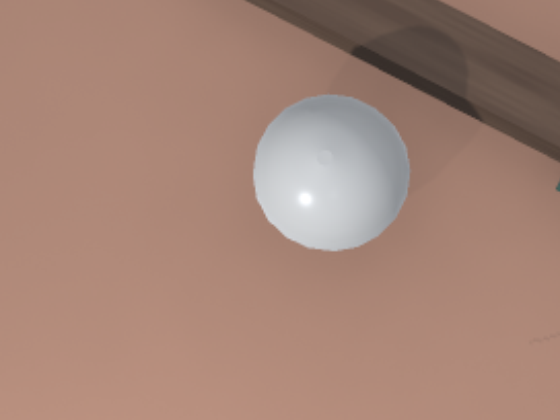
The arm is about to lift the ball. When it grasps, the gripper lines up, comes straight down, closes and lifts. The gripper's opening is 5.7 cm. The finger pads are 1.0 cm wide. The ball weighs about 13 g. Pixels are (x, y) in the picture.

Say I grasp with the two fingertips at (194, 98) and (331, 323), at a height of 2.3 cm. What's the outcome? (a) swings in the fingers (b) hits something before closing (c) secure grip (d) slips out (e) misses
d
